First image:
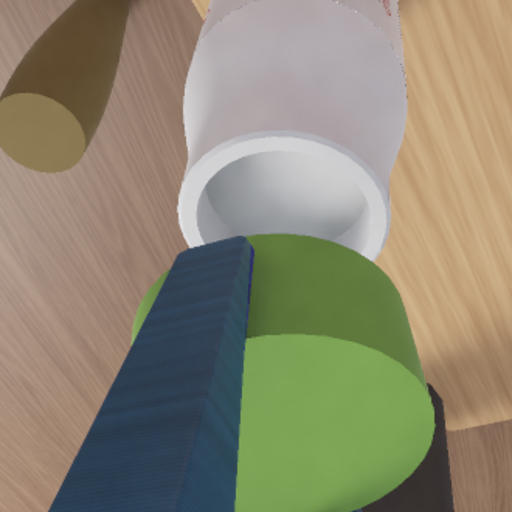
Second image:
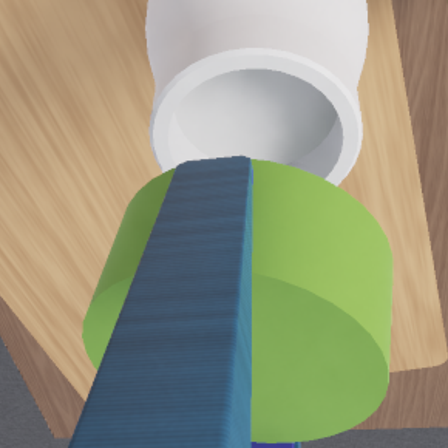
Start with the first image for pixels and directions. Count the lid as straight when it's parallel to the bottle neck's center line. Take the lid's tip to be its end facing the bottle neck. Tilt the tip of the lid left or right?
Right
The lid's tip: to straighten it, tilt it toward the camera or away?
Toward, by 4°.
